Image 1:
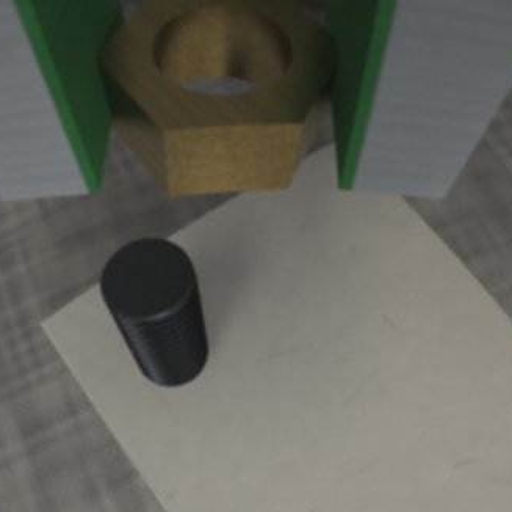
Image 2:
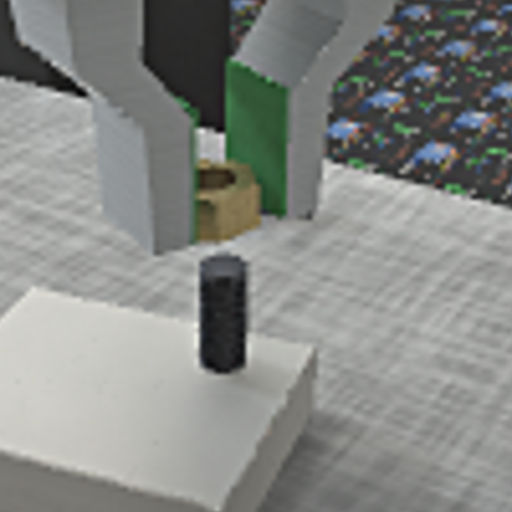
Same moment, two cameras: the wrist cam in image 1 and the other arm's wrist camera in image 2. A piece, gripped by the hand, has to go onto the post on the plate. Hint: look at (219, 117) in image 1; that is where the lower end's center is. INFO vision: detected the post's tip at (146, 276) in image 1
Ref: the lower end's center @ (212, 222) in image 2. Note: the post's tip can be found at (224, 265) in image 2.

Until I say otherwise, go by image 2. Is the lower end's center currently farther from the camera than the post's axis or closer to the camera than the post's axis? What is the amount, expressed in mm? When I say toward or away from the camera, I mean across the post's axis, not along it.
13 mm closer

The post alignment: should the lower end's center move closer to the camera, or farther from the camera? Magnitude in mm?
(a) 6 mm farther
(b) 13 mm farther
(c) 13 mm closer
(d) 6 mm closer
b

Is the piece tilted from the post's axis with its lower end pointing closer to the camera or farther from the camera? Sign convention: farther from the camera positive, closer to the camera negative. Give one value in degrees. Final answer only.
0

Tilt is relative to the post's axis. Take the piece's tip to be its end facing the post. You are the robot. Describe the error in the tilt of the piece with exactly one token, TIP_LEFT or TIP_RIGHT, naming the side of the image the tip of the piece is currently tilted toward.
TIP_RIGHT

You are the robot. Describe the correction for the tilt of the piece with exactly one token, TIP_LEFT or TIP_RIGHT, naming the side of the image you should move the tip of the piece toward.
TIP_LEFT
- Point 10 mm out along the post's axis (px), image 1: (132, 232)
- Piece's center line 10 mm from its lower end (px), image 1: (222, 48)
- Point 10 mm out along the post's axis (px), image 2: (224, 226)
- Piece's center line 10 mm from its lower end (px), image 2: (208, 180)
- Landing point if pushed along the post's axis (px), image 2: (211, 292)
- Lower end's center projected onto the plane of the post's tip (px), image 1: (225, 212)

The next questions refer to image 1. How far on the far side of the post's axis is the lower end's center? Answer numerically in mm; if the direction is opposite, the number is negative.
7

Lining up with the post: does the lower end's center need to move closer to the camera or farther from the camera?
Closer
